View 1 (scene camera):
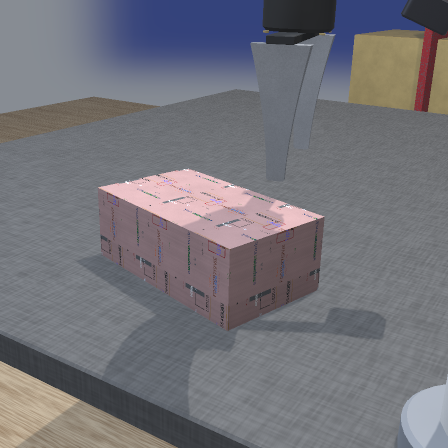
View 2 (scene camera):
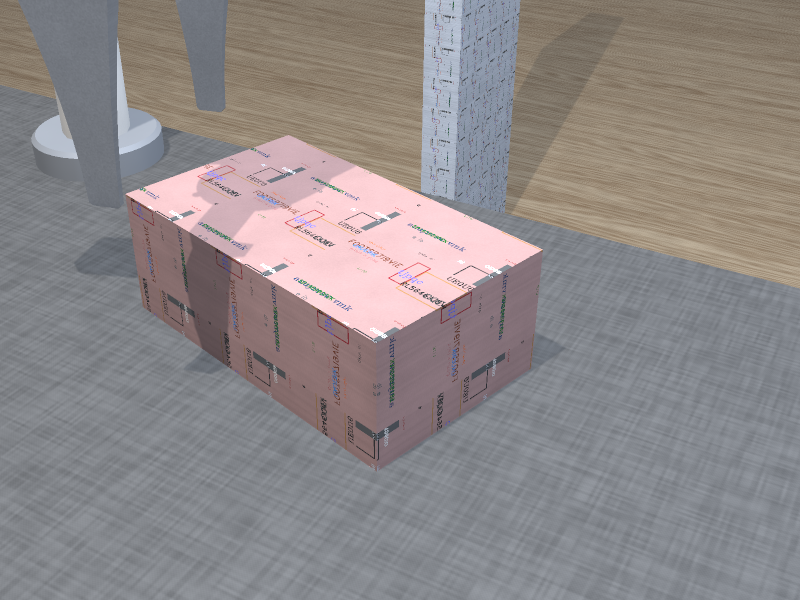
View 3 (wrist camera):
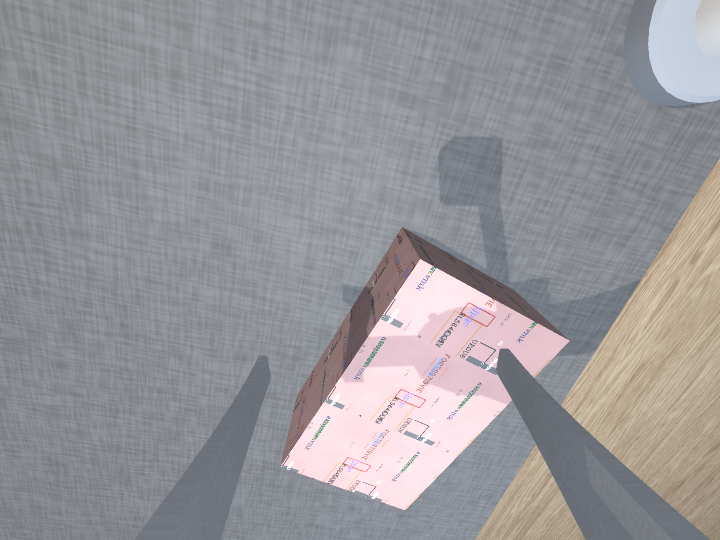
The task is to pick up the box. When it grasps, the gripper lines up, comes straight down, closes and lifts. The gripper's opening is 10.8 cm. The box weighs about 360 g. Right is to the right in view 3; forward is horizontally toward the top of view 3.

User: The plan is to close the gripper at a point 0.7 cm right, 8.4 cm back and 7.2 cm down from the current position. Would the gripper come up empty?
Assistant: Yes.
